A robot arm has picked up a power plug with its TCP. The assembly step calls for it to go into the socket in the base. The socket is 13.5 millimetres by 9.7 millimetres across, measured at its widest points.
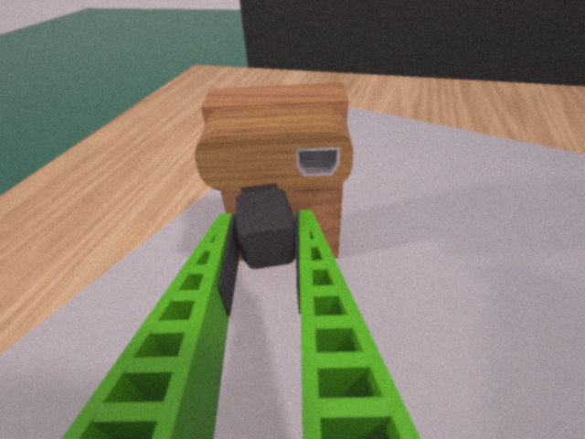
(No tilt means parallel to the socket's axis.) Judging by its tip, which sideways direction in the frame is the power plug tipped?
Left
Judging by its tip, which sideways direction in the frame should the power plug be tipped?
Right
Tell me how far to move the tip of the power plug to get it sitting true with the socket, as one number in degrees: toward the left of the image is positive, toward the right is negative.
-9°
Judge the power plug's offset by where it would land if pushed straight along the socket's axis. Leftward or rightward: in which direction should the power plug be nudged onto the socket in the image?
Rightward
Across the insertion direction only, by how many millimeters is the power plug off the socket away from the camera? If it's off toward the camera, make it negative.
+12.3 mm
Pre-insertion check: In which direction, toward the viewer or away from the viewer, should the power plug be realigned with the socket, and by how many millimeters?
Toward the viewer, 12.3 mm
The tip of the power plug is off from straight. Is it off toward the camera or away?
away
